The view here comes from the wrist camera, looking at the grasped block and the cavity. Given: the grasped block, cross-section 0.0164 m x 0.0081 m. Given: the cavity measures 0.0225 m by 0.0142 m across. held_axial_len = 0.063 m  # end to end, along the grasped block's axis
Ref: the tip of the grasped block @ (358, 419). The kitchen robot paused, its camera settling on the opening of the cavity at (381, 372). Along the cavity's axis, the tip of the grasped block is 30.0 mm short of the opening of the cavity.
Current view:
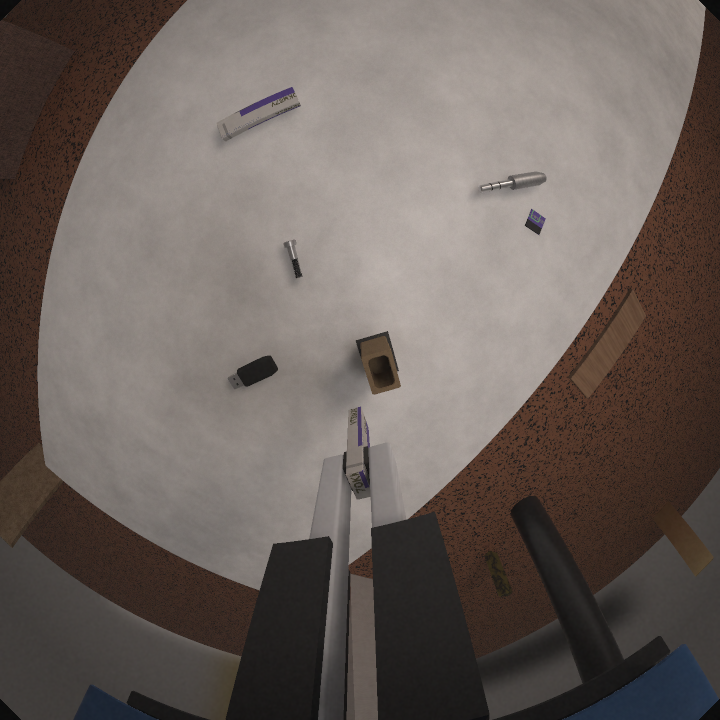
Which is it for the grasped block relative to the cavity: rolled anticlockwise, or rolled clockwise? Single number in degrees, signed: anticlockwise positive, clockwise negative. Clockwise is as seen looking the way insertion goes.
0.8

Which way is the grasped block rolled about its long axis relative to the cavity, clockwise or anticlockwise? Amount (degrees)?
0.8 degrees anticlockwise

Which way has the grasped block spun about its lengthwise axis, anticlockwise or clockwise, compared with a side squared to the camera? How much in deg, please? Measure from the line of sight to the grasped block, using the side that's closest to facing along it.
16.6 degrees anticlockwise

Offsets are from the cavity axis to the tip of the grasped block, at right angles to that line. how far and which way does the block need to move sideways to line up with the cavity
18 mm right

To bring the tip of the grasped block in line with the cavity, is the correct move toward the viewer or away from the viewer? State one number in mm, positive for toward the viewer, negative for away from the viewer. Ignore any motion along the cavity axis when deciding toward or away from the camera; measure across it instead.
18

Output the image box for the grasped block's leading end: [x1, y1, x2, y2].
[348, 406, 368, 431]

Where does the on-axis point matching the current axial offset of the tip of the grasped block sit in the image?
(385, 389)

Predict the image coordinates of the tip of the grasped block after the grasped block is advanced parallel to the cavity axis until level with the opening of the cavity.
(358, 399)
